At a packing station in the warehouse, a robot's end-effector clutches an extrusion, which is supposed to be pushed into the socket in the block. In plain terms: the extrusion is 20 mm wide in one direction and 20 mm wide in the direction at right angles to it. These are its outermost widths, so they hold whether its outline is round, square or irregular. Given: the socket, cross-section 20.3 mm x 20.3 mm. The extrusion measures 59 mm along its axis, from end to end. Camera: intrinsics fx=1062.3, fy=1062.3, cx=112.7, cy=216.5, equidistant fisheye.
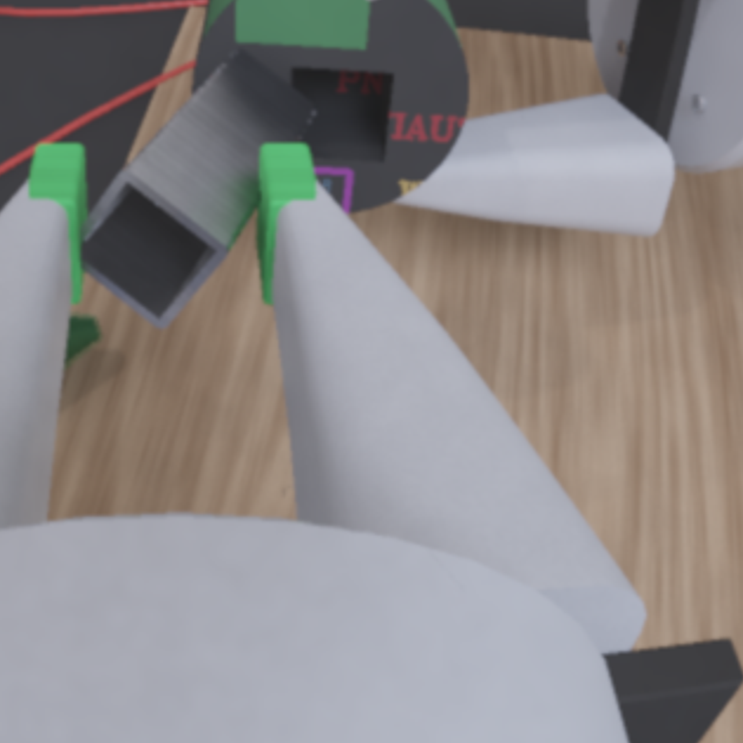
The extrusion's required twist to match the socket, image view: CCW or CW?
CCW
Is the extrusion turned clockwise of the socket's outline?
Yes.
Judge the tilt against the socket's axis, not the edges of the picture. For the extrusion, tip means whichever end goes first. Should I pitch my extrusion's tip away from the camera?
No.
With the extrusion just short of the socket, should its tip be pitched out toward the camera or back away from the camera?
Out toward the camera
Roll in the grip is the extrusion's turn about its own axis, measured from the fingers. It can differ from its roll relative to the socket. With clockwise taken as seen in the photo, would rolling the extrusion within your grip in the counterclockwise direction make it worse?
No
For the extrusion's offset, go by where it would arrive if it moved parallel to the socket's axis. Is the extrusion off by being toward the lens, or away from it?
Toward the lens, 1.9 mm.
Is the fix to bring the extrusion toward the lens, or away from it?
Away from the lens, 1.9 mm.
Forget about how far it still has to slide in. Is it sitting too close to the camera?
Yes
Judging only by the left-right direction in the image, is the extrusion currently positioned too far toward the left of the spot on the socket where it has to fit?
Yes
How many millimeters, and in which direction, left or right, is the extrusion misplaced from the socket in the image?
17.7 mm, left
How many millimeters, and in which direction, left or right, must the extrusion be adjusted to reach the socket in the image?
17.7 mm, right
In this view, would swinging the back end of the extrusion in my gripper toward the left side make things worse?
Yes
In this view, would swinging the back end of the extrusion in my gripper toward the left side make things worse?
Yes
